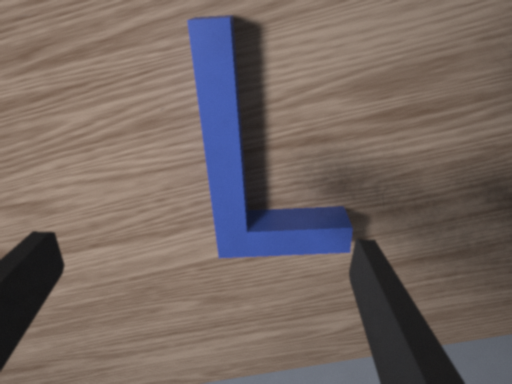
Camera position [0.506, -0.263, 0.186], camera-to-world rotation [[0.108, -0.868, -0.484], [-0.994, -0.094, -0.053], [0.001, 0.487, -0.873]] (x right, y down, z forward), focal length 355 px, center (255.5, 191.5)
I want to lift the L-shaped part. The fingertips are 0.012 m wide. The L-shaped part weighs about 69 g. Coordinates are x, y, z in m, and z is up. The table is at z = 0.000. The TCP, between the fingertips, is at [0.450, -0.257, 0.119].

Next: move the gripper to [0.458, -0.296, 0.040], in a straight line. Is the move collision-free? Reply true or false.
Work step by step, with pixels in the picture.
Path of the gripper's tip: [207, 252] to [320, 130]
Height above the table: 0.119 m to 0.040 m
Nothing is in the way.
Answer: true

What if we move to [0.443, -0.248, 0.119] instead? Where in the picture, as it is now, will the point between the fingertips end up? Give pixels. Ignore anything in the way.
[169, 272]

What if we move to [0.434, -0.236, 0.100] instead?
[145, 250]

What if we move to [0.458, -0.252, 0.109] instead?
[192, 201]

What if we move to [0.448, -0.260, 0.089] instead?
[227, 199]

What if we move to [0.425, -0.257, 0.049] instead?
[223, 197]

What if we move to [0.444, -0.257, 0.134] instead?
[197, 319]

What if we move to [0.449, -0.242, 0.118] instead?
[145, 248]
